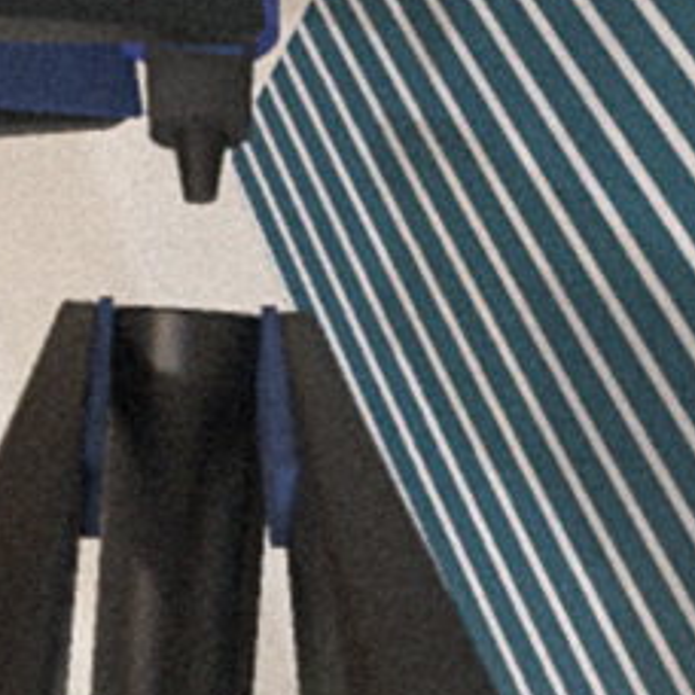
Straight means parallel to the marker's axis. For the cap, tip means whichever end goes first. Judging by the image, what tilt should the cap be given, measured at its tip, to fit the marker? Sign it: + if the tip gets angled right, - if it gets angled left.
-4°
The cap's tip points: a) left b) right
b
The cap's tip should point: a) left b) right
a
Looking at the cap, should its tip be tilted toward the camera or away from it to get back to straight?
away
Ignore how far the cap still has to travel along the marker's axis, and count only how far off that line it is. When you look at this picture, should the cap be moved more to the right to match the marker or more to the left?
right
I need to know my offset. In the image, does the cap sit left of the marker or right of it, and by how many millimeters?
Left of it, 1.6 mm
